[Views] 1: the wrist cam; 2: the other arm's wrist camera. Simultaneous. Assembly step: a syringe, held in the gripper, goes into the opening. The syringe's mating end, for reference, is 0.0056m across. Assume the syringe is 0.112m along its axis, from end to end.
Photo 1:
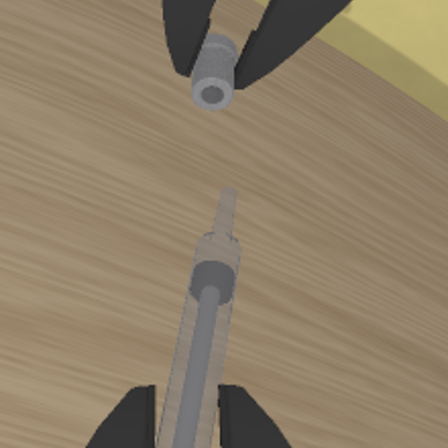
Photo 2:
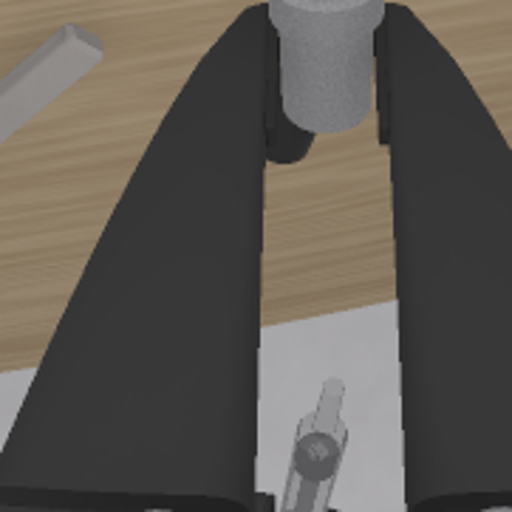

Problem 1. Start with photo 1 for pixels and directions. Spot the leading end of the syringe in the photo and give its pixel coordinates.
(229, 192)
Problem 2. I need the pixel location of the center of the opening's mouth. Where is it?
(212, 95)
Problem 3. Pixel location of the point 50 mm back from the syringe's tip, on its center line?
(204, 330)
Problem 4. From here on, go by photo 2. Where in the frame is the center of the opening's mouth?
(327, 102)
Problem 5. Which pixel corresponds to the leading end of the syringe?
(334, 386)
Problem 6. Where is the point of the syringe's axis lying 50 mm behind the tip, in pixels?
(310, 482)
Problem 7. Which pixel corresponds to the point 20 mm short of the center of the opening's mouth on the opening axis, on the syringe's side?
(327, 179)
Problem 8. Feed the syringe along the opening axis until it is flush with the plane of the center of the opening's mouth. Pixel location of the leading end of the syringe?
(333, 179)
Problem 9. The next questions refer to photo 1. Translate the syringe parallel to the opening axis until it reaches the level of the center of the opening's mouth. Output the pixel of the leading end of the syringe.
(230, 58)
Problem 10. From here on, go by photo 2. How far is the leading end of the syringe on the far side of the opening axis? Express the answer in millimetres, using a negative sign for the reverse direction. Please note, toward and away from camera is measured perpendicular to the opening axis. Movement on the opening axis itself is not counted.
-17
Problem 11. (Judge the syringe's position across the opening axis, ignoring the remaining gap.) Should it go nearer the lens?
No
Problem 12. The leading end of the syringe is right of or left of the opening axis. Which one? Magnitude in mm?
right, 1 mm
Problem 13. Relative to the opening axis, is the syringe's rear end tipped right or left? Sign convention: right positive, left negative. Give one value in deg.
-7
